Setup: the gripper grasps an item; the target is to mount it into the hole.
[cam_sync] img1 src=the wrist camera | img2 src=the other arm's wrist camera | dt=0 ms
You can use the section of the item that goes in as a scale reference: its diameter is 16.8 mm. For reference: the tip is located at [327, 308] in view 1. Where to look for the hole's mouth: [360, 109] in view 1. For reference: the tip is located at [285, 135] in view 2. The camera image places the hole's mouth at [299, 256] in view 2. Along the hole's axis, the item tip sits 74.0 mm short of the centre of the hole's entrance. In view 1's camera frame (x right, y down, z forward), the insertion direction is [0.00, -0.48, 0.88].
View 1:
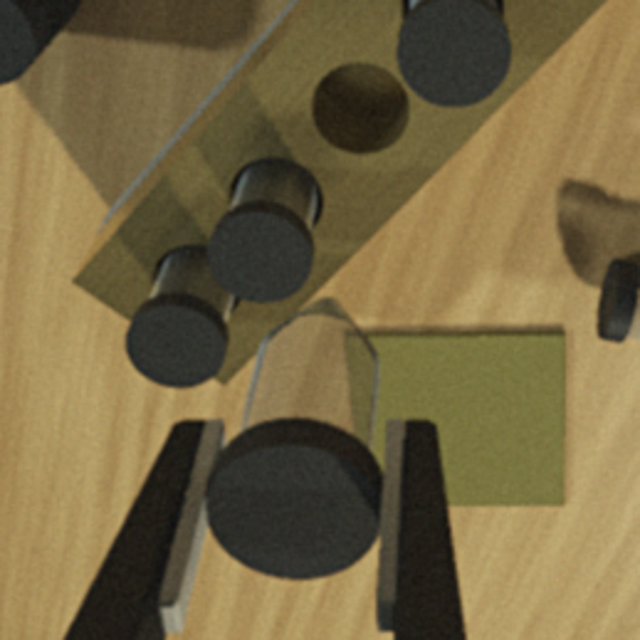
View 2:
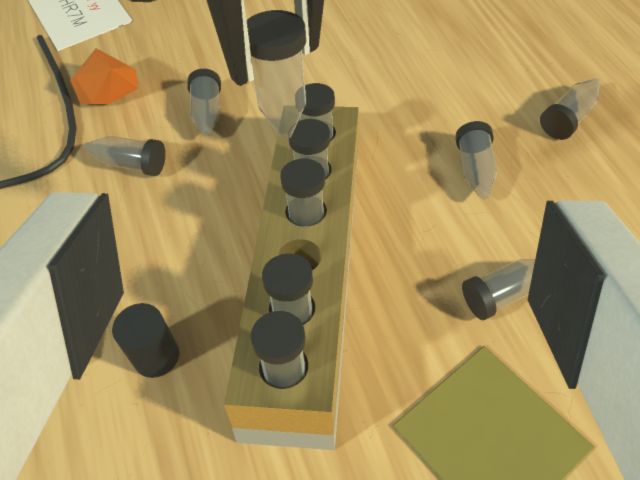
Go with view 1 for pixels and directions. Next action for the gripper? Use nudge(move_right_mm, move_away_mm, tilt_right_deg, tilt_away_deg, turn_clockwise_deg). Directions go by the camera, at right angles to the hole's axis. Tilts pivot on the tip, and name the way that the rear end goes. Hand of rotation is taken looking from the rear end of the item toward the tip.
nudge(0.2, -1.1, 0, 0, 0)
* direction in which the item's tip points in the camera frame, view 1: [0.00, -0.48, 0.88]
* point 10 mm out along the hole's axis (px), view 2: [297, 242]
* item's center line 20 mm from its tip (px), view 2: [280, 90]
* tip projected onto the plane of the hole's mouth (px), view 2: [300, 258]
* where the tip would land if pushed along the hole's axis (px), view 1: [359, 114]
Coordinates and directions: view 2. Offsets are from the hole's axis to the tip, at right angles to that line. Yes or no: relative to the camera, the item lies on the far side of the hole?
No
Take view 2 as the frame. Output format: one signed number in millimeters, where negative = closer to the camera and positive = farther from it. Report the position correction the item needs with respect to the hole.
1.1
